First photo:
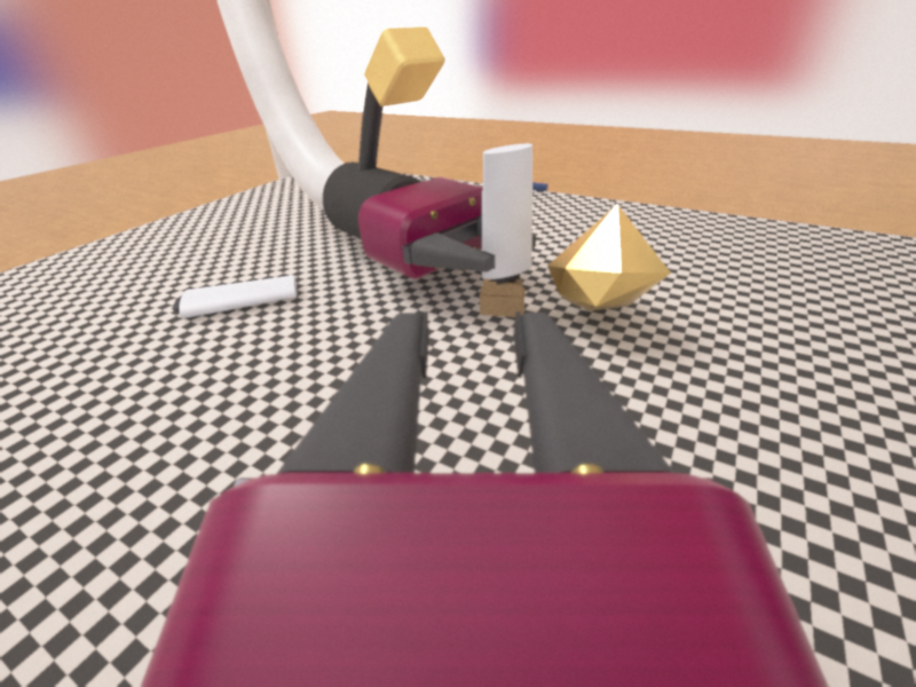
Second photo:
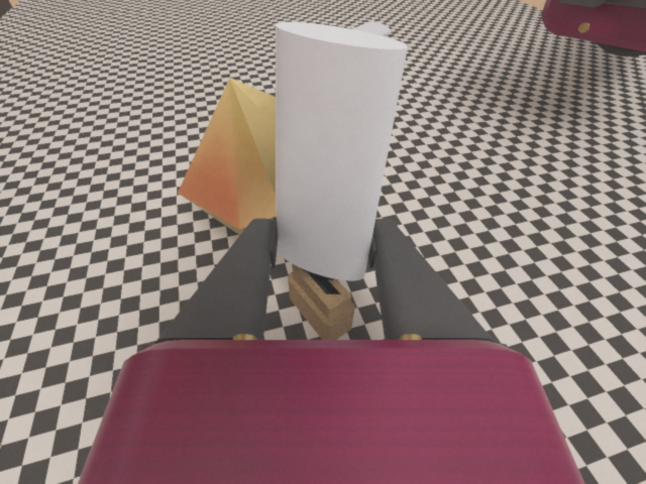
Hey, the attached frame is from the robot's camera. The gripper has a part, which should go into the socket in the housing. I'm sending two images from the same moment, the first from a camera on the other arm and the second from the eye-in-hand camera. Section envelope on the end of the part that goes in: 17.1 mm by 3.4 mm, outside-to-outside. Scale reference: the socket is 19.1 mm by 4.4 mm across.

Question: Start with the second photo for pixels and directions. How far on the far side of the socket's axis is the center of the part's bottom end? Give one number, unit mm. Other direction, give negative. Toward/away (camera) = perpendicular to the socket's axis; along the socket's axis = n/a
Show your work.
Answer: The second photo: lower end at (318, 272), socket at (320, 279)
The first photo: lower end at (507, 281), socket at (502, 280)
Let g be the gap along the axis, d the offset away from the second photo's camera, and s the offset to the right in the second photo
s ≈ -0.9 mm
In the second photo it looks 2.7 mm out along the axis: 0.58 g + 0.81 d = 2.7
In the first photo it looks -0.2 mm out along the axis: 0.89 g - 0.31 d - 0.34 s = -0.2
Solving: g = 0.5 mm, d = 3.0 mm
=> 3.0
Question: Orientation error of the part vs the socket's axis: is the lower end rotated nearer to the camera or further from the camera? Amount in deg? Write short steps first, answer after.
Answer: If it were straight, the part would be seen about 37° from end-on
It's seen about 38° from end-on
Its back end leans 38 - 37 = 1° further from the camera, so its lower end points nearer to the camera
=> Nearer, 1 deg
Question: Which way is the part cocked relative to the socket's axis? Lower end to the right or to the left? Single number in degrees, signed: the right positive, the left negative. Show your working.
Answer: Lower end at (318, 272)
50 mm back along its center line: (328, 159)
If it were straight, that would be at (319, 159)
The difference has a component of 8.4 px to the right
At about 3.72 px/mm, that's 8.4 / 3.72 = 2.3 mm
Its back end leans asin(2.3 / 50) = 3° that way, so its lower end points to the left
=> -3
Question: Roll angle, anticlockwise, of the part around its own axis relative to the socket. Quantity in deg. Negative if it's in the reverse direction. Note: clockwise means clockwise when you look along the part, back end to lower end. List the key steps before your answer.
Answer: Across its lower end, its midline runs from (299, 265) to (337, 279)
Matched to the socket, that would run from (306, 259) to (330, 286)
So it's rolled about 32° anticlockwise
=> 32
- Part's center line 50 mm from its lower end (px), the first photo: (507, 203)
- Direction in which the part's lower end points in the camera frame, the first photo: [0.06, 0.79, 0.61]
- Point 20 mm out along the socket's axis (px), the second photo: (321, 243)
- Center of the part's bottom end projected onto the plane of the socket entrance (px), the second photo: (318, 273)
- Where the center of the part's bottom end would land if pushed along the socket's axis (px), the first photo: (507, 281)
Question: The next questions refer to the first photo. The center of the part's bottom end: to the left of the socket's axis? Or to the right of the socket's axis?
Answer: Right
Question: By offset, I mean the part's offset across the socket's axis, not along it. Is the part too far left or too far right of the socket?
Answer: right
